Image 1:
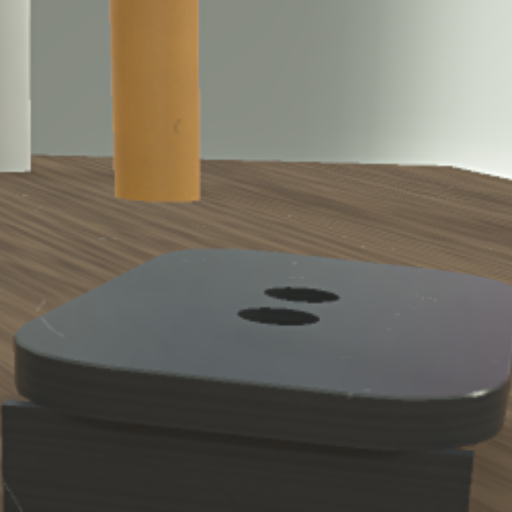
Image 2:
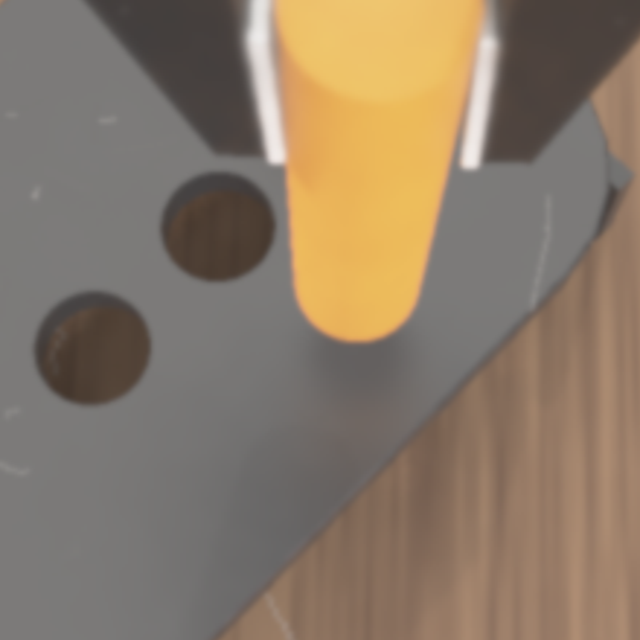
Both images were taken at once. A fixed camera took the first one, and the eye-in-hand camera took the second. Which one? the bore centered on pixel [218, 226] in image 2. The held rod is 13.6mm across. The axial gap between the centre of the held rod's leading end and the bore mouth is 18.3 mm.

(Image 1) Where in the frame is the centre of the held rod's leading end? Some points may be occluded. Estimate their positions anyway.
[157, 197]

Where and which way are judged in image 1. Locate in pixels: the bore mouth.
[278, 316]

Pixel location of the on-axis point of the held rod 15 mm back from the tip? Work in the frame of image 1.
[156, 101]

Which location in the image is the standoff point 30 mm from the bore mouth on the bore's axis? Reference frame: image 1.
[287, 135]

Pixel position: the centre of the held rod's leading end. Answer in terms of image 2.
[357, 280]

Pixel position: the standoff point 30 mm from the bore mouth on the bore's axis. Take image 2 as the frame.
[195, 147]

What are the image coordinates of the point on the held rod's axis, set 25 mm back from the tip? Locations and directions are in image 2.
[361, 223]

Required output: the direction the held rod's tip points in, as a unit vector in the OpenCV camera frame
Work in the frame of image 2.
[-0.01, 0.23, 0.97]

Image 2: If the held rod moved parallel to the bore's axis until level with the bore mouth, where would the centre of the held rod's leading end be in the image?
[357, 318]

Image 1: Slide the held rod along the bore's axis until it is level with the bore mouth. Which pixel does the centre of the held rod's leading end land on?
[155, 307]

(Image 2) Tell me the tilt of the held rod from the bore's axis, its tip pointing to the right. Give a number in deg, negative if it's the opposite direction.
-1.2

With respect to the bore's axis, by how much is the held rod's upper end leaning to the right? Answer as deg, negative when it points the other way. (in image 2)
1.2

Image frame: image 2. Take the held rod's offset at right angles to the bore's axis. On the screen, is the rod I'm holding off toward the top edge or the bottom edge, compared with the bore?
bottom

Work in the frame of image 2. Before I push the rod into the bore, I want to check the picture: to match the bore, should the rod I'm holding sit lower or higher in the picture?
higher

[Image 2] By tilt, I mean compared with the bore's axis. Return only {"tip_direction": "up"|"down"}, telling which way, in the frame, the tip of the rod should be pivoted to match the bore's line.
{"tip_direction": "down"}

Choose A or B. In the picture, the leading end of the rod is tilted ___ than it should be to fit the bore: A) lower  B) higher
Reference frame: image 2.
B

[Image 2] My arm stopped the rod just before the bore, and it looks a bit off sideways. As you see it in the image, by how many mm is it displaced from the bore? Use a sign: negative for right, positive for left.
-16.9 mm

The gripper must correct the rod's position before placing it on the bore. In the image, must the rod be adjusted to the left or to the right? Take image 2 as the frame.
To the left
